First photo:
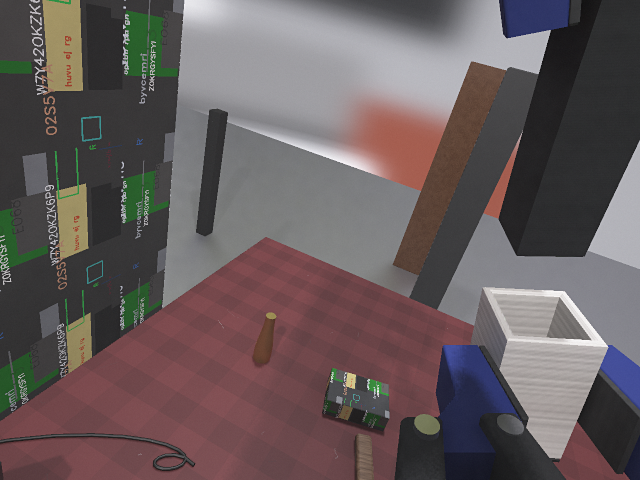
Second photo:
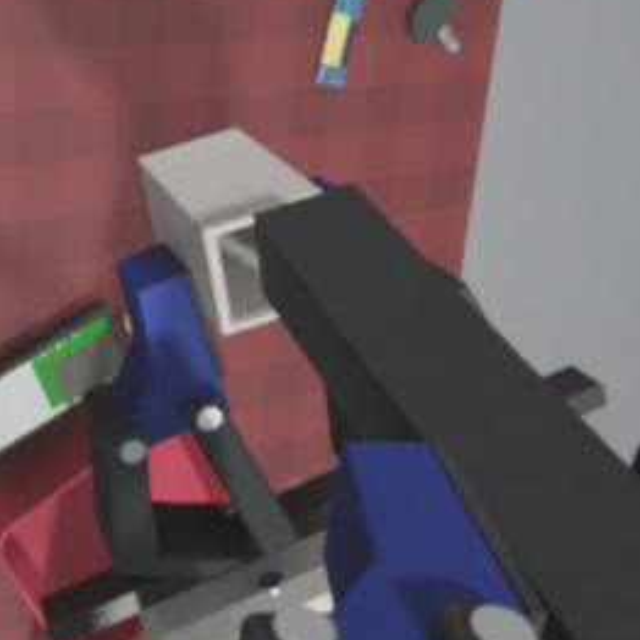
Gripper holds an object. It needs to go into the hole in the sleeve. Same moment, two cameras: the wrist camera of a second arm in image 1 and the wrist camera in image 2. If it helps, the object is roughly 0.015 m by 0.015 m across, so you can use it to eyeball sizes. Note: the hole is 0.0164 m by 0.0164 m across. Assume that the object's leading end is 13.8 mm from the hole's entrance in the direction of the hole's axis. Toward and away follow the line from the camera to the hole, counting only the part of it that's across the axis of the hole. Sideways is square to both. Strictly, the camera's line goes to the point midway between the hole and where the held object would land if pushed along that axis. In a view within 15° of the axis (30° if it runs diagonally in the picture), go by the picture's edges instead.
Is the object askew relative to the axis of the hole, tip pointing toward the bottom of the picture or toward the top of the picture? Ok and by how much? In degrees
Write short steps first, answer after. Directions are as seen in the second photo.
Tip at x=303, y=235
50 mm back along its center line: x=512, y=493
If it were straight, that would be at x=523, y=425
The difference has a component of 56.9 px toward the bottom of the picture
At about 9.99 px/mm, that's 56.9 / 9.99 = 5.7 mm
Its tail end leans asin(5.7 / 50) = 7° that way, so its tip points toward the top of the picture
=> up, 7°
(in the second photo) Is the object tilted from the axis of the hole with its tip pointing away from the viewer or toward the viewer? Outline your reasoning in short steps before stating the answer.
If it were straight, the object would be seen about 35° from end-on
It's seen about 43° from end-on
Its tail end leans 43 - 35 = 8° away from the viewer, so its tip points toward the viewer
=> toward
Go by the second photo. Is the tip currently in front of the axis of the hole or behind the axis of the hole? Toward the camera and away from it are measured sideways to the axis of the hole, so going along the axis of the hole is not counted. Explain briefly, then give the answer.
The second photo: tip at x=303, y=235, hole at x=272, y=265
The first photo: tip at x=537, y=239, hole at x=539, y=312
Let g be the gap along the axis, d the offset away from the second photo's camera, and s the offset downward in the second photo
s ≈ -6.6 mm
In the second photo it looks 0.0 mm out along the axis: 0.57 g + 0.82 d + 0.03 s = 0.0
In the first photo it looks 17.1 mm out along the axis: 0.84 g - 0.26 d - 0.47 s = 17.1
Solving: g = 13.8 mm, d = -9.3 mm
=> in front
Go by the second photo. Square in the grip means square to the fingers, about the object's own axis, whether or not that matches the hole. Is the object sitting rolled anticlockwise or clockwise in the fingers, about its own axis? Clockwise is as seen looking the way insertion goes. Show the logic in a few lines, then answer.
Across its tip, its midline runs from x=261, y=249 to x=345, y=222
Square in the fingers, that would run from x=261, y=241 to x=344, y=230
So it's rolled about 13° anticlockwise
=> anticlockwise
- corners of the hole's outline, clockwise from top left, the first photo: x=493, y=291, x=560, y=294, x=593, y=338, x=514, y=333
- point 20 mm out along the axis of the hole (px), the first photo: x=562, y=237
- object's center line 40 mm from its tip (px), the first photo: x=600, y=67
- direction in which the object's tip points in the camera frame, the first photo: [0.05, 0.79, 0.61]
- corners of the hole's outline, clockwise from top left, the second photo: x=217, y=237, x=312, y=206, x=324, y=292, x=233, y=322
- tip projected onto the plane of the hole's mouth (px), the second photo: x=265, y=203
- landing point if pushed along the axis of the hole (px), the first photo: x=524, y=286
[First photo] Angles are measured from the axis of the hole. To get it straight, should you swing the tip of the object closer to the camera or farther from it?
closer
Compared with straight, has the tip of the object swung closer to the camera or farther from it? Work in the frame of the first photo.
farther
